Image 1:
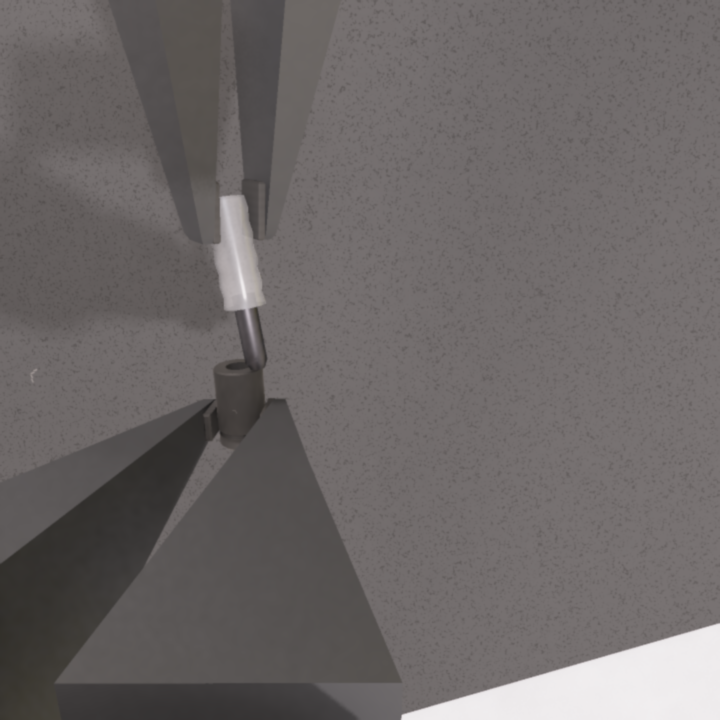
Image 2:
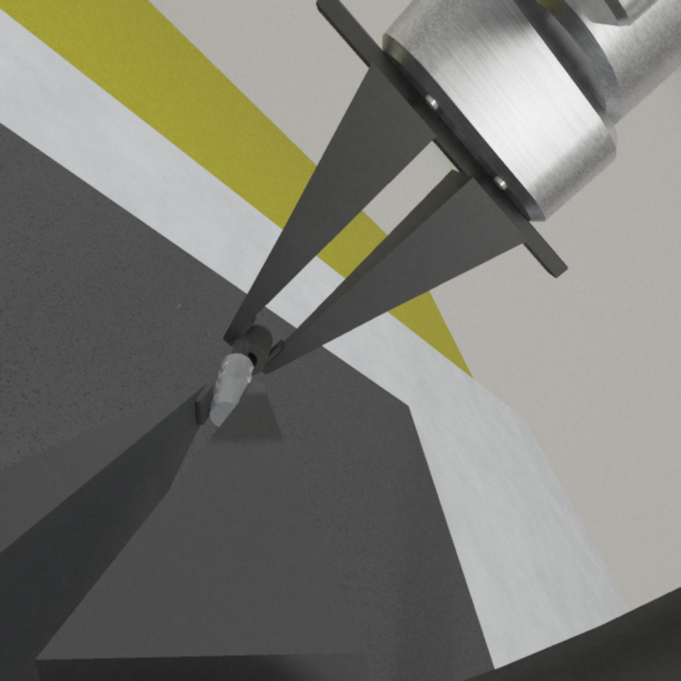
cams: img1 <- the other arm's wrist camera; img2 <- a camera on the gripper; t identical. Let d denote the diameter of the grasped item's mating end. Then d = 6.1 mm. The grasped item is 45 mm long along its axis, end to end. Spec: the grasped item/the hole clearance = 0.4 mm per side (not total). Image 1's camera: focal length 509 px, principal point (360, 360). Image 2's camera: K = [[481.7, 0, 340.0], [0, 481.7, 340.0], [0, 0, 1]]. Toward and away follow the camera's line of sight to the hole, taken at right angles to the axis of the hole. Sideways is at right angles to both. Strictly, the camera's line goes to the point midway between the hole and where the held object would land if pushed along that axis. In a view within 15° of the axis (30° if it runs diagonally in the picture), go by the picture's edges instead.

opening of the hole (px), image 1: (238, 365)
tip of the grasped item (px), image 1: (257, 368)
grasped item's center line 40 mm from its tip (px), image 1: (227, 217)
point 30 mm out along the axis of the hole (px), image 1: (228, 257)
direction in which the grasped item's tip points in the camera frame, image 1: [0.14, 0.95, 0.26]
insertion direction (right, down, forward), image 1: [0.00, 0.95, 0.31]
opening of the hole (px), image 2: (248, 360)
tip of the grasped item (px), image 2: (242, 342)
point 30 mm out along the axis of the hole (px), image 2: (233, 397)
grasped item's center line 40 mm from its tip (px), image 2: (228, 406)
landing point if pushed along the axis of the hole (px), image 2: (242, 342)
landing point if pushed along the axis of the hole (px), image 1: (258, 370)
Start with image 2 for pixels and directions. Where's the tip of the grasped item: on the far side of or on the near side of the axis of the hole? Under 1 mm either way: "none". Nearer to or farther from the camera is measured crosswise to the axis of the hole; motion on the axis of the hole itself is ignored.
near side
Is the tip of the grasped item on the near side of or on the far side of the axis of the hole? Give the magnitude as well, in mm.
near side, 6 mm
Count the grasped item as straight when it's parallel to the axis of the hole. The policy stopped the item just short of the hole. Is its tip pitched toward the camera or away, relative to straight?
Its tip is pitched toward the camera.
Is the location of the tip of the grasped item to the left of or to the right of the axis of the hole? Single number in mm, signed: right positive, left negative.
-5
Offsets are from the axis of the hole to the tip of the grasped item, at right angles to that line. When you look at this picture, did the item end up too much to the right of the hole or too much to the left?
left
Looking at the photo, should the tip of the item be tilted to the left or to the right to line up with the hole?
To the right.
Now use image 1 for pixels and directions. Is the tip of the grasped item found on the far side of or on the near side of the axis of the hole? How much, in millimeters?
near side, 6 mm
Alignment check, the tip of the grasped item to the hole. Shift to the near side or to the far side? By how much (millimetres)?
far side, 6 mm
